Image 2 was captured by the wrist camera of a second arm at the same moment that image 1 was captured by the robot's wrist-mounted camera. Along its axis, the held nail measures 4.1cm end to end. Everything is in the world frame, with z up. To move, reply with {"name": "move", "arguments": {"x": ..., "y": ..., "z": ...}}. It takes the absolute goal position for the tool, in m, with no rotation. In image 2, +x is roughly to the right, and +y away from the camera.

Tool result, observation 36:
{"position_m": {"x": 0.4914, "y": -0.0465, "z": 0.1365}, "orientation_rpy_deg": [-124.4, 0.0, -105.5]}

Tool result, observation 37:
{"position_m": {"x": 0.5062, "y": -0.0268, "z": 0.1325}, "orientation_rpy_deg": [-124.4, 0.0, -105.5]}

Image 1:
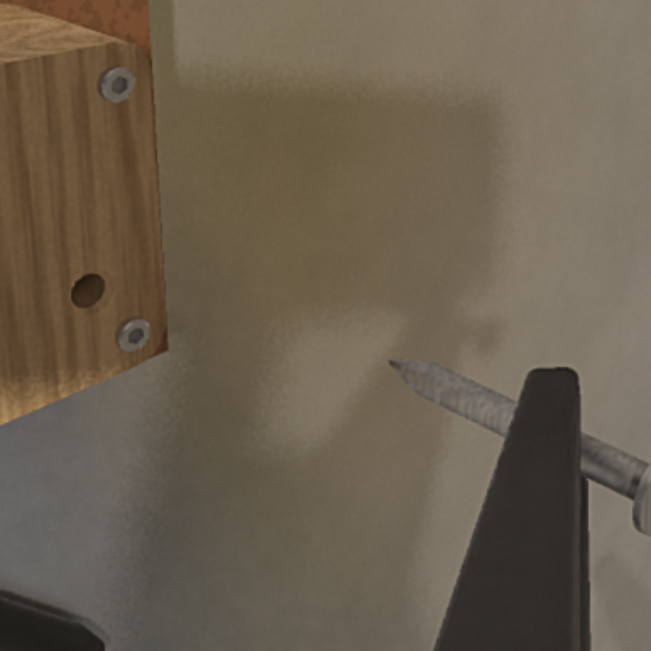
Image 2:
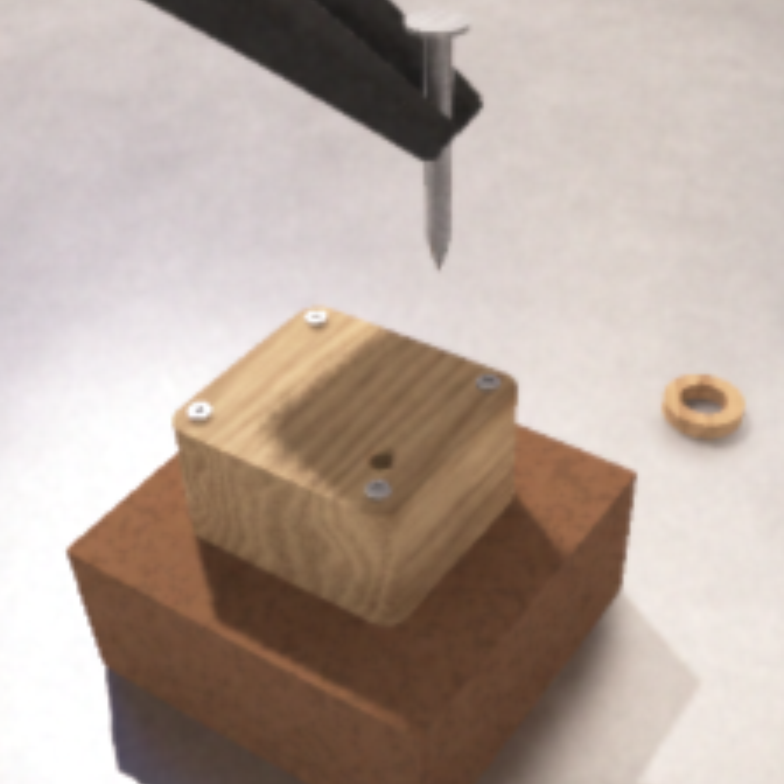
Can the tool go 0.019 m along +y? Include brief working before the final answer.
Now at {"x": 0.5062, "y": -0.0268, "z": 0.1325}
Move by {"x": 0.0000, "y": 0.0190, "z": 0.0000}
x: 0.5062 + 0.0000 = 0.5062
y: -0.0268 + 0.0190 = -0.0078
z: 0.1325 + 0.0000 = 0.1325
Answer: {"name": "move", "arguments": {"x": 0.5062, "y": -0.0078, "z": 0.1325}}
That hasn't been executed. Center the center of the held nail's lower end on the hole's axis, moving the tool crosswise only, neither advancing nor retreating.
{"name": "move", "arguments": {"x": 0.4948, "y": -0.0220, "z": 0.1325}}
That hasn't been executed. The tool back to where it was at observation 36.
{"name": "move", "arguments": {"x": 0.4914, "y": -0.0465, "z": 0.1365}}
